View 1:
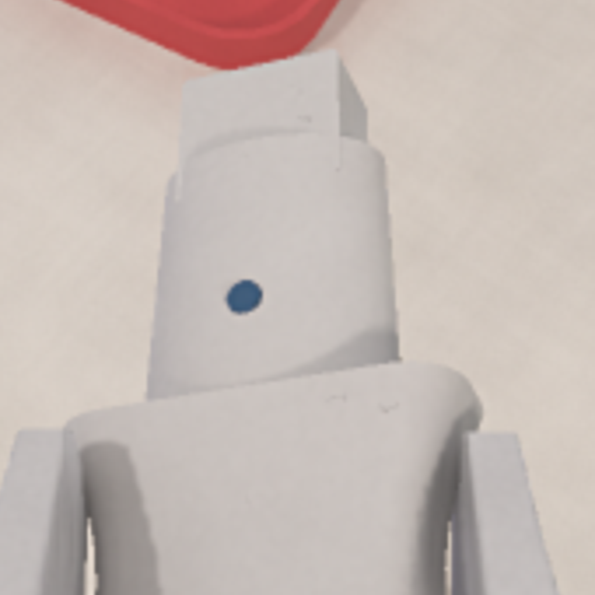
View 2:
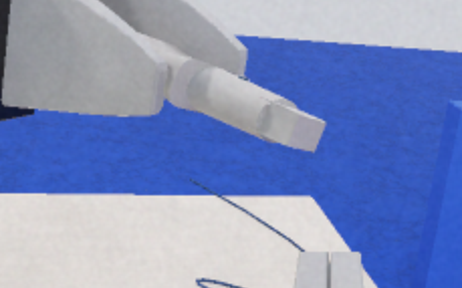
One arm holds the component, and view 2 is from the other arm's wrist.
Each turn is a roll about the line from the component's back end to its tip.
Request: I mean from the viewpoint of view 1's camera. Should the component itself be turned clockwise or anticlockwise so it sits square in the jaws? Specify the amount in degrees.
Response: clockwise, 19.3 degrees

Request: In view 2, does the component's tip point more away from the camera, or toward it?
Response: toward

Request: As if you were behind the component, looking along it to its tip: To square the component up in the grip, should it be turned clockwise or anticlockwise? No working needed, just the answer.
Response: clockwise
